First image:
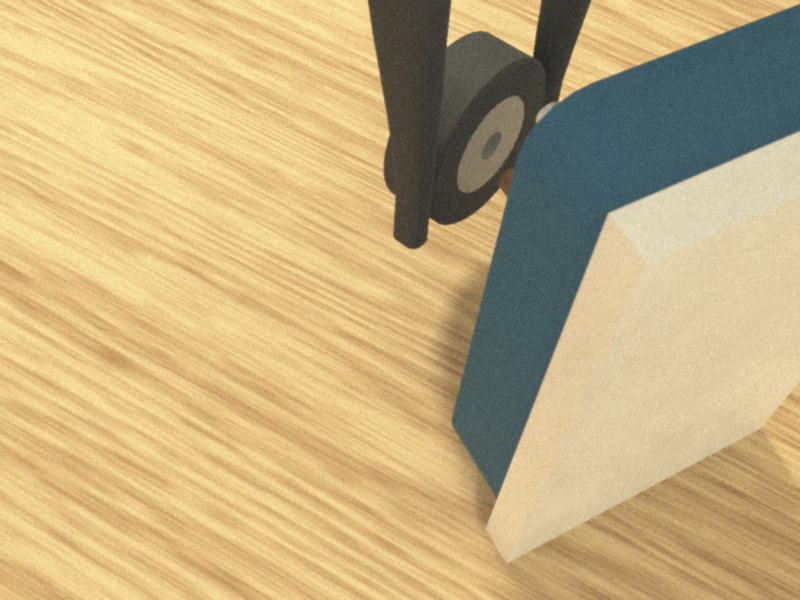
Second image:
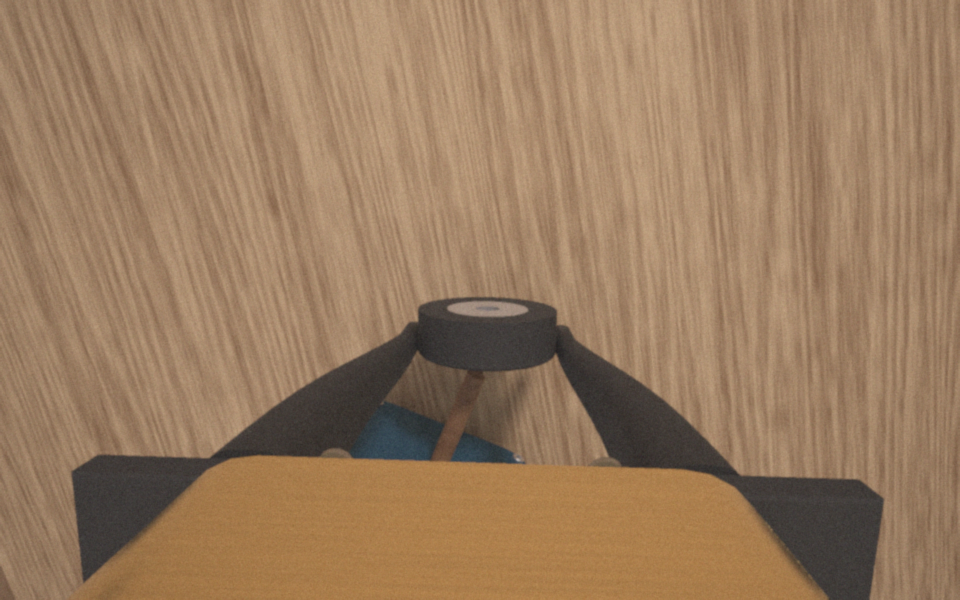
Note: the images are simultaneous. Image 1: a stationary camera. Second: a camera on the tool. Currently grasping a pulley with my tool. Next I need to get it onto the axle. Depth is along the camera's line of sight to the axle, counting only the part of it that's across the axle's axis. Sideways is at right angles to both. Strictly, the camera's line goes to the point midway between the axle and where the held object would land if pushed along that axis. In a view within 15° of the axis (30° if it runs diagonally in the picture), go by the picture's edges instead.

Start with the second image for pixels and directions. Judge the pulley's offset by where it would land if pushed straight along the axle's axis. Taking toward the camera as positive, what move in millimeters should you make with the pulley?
-1.5 mm
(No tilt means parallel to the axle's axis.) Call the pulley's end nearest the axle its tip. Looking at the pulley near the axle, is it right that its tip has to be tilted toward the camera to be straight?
No
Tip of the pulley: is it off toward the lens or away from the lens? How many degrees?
Toward the lens, 4°
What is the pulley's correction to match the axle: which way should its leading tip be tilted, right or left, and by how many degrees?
Left, 21 degrees
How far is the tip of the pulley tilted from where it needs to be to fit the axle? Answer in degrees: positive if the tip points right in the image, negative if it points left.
+21°
